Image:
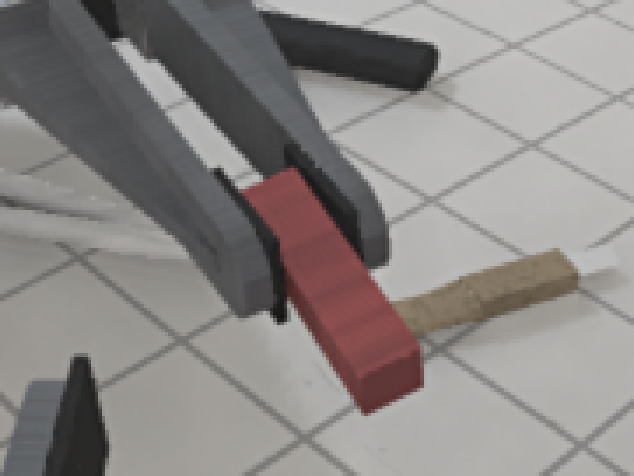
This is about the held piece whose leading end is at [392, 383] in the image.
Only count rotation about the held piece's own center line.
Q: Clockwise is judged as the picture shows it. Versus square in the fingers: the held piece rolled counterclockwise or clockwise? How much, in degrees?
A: Counterclockwise, 7°
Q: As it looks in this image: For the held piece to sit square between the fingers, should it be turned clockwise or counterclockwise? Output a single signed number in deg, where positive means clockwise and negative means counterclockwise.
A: 7
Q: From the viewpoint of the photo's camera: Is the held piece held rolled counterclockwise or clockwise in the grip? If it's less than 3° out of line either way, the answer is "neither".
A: Counterclockwise
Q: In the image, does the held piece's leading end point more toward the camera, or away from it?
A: Toward
